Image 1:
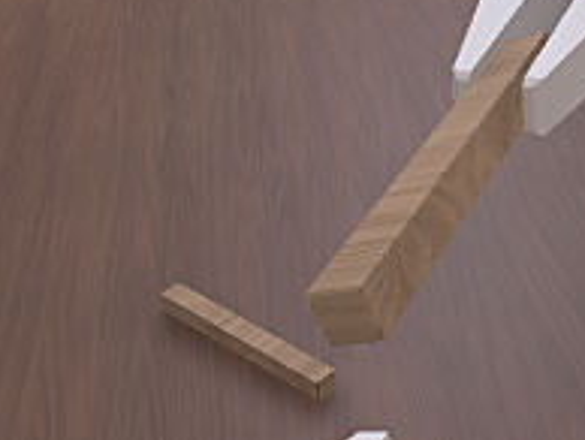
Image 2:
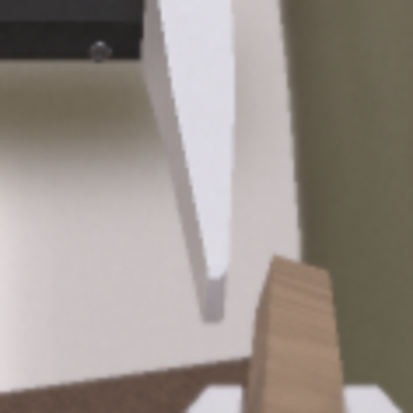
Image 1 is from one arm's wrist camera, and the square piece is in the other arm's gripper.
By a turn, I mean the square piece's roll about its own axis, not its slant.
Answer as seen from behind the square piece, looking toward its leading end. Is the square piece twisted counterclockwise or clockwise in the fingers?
Clockwise

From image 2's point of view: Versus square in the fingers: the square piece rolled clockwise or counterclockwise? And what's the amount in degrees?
Clockwise, 18°

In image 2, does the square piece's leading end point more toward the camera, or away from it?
Away

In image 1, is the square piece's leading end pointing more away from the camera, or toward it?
Toward
